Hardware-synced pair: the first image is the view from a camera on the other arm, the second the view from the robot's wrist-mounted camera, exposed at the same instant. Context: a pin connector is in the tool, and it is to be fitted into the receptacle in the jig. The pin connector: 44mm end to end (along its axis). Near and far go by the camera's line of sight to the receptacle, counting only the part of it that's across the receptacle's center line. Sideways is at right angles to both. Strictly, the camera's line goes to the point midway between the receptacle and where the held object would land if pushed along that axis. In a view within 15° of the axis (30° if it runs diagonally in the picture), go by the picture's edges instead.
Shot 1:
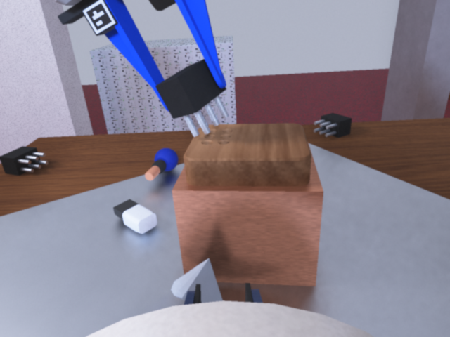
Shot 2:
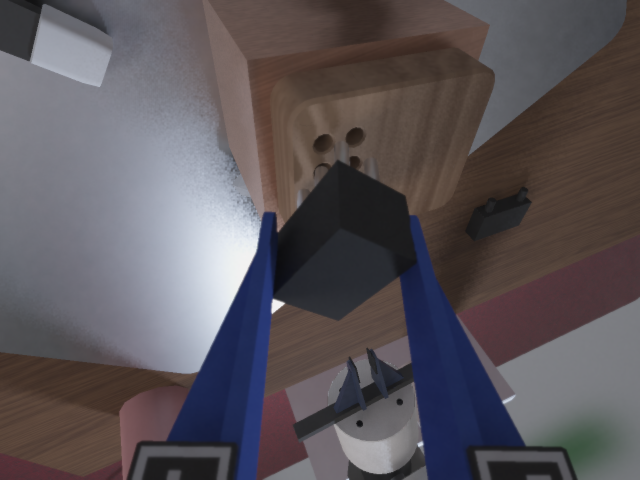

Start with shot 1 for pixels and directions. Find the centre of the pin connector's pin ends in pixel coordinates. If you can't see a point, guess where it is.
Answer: [211, 125]

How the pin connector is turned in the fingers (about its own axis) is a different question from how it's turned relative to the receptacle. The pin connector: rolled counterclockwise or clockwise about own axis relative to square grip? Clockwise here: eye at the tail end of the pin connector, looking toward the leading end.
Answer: clockwise

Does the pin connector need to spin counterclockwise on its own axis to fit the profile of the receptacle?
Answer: yes

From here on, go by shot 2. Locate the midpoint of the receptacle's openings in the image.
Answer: [338, 168]

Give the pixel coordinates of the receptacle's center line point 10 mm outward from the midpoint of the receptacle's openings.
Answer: [349, 184]

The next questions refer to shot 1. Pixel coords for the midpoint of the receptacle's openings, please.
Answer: [217, 136]

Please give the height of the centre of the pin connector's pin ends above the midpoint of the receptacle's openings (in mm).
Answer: 7.5 mm

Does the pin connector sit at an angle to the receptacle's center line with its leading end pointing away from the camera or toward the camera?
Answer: toward

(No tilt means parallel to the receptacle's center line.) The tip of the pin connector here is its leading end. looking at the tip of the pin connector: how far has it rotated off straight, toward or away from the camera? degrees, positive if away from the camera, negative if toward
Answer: -3°

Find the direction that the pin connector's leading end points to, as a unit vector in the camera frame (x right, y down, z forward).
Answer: [0.44, 0.82, 0.36]

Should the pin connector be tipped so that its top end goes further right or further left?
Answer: right

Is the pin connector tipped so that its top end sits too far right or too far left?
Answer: left

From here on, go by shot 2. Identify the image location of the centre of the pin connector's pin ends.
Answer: [336, 178]

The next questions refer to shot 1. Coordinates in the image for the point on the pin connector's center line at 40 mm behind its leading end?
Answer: [185, 76]

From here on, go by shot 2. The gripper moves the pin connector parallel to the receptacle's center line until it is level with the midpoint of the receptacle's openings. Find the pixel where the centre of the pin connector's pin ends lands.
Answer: [327, 166]

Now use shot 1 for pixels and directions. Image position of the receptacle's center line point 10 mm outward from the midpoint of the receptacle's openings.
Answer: [216, 123]

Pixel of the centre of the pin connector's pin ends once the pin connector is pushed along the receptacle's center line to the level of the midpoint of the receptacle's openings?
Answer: [212, 135]
